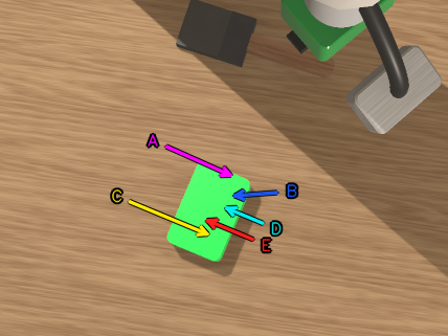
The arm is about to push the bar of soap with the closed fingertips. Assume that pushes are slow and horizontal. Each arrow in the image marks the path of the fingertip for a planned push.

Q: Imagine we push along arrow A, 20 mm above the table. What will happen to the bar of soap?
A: It slides, and turns clockwise by about 30° (seen from above).
